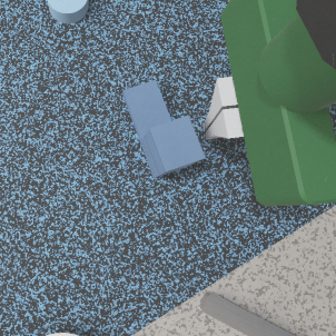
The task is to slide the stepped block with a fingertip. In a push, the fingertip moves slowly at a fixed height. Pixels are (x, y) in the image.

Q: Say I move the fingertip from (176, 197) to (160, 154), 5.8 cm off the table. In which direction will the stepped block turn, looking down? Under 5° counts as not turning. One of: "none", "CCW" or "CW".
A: CW
